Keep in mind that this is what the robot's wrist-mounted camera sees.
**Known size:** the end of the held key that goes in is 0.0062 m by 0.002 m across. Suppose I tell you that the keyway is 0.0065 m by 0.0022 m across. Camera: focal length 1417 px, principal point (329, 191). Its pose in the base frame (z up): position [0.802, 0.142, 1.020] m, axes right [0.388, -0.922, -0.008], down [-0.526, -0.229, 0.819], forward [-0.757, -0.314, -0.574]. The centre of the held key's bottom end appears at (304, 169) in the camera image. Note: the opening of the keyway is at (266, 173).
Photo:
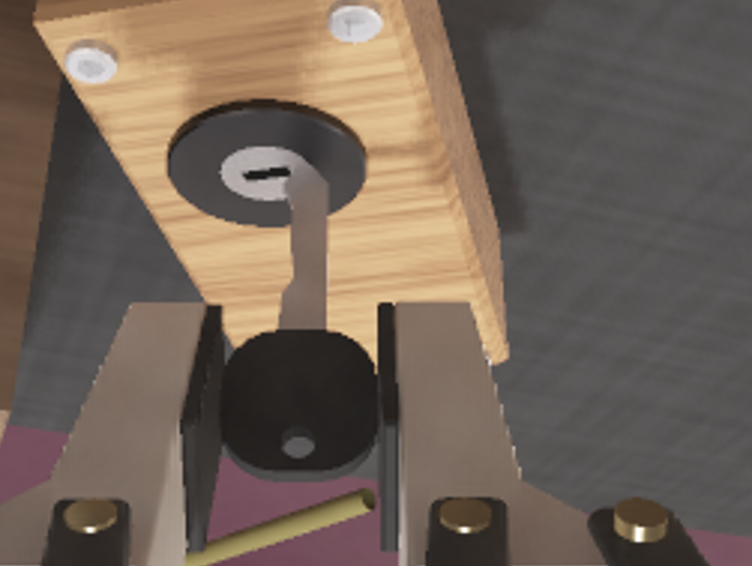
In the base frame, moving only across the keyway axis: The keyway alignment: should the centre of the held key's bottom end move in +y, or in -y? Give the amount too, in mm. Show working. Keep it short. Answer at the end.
Move right ≈ -5.1 mm, along [0.35, -0.94, 0.00]
Move away from the camera ≈ 1.4 mm, along [-0.94, -0.35, 0.00]
y: -5.1 × -0.94 + 1.4 × -0.35 = 4.3 mm
=> +y, 4.3 mm
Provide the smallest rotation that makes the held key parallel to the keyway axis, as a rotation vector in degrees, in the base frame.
[0, 0, 0]
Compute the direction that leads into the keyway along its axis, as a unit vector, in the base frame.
[0.00, 0.00, -1.00]
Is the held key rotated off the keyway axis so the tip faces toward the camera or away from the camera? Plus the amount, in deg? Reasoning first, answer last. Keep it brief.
If it were straight, the held key would be seen about 54° from end-on
It's seen about 54° from end-on
Its tail end leans 54 - 54 = 0°
=> 0 degrees
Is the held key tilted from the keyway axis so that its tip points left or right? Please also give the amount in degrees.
0 degrees
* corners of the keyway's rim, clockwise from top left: (240, 172), (287, 165), (292, 175), (245, 181)
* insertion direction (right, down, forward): [0.01, -0.82, 0.57]
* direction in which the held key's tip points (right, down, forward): [0.01, -0.82, 0.57]
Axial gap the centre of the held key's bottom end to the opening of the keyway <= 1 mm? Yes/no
yes
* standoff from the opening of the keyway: 0.1 mm
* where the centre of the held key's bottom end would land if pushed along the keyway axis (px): (304, 168)
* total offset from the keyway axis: 5.2 mm
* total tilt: 0 degrees
